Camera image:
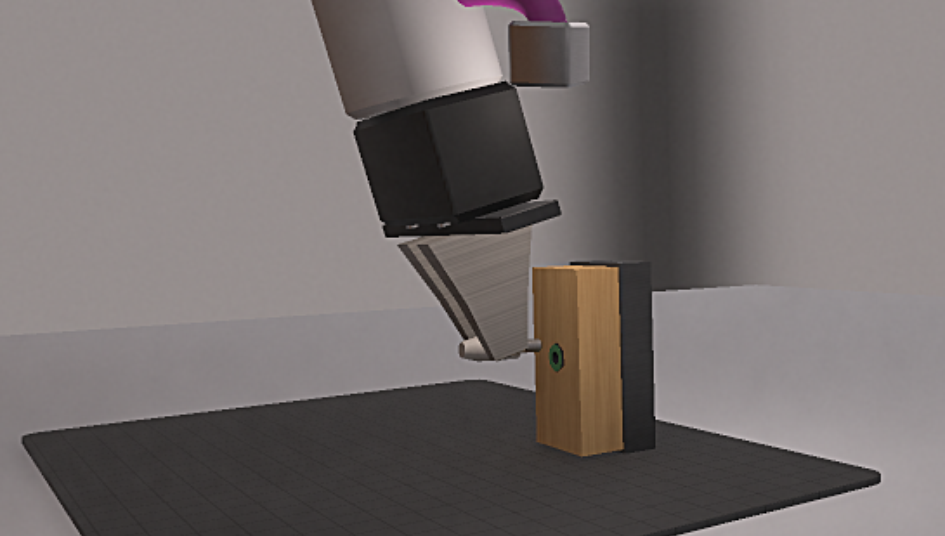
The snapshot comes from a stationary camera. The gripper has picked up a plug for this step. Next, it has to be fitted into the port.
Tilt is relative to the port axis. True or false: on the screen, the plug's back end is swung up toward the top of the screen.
True

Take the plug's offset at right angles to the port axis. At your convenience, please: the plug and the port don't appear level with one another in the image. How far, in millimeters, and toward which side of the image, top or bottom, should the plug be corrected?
Toward the bottom, 6.0 mm
